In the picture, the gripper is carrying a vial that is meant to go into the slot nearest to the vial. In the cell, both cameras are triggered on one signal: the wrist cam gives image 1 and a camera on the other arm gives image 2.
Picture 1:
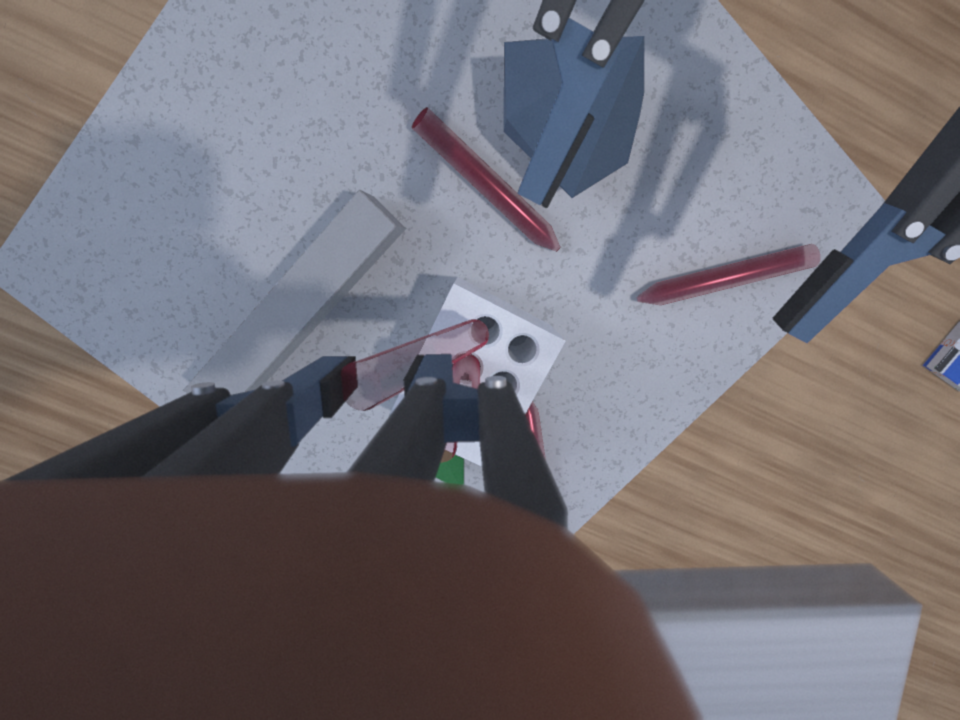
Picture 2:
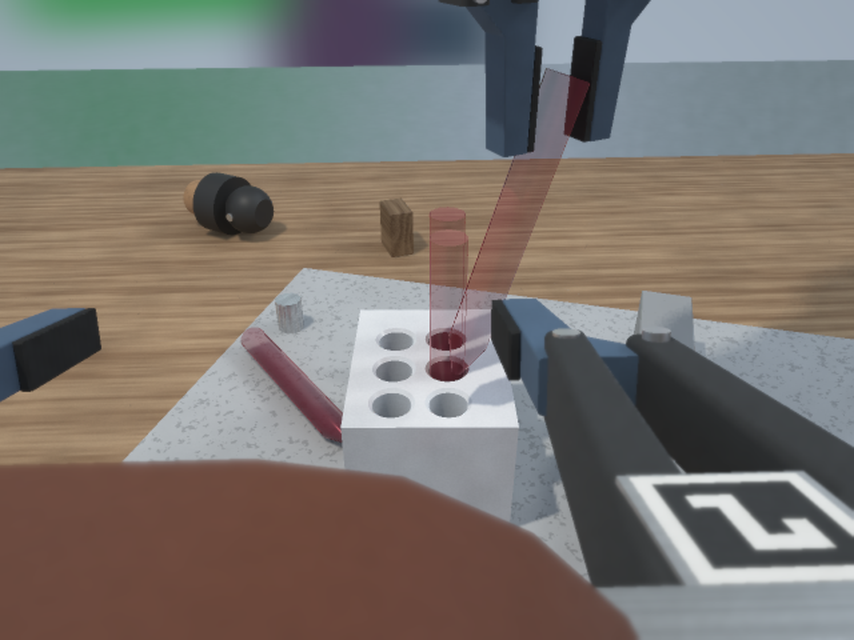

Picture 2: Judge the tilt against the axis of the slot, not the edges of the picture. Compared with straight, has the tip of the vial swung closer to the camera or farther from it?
closer
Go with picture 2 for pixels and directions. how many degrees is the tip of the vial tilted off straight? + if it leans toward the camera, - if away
+10°
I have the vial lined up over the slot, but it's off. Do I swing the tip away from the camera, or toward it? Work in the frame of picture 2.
Away from the camera.
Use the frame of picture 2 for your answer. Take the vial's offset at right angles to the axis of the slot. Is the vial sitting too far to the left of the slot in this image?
No
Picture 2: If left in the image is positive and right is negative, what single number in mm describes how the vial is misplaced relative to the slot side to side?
-2.5 mm
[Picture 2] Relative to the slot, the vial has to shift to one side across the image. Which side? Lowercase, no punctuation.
left
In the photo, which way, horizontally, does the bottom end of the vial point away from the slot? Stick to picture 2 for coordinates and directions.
Left
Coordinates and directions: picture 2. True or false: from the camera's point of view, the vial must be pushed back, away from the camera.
True
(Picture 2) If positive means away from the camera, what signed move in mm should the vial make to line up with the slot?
+2.0 mm
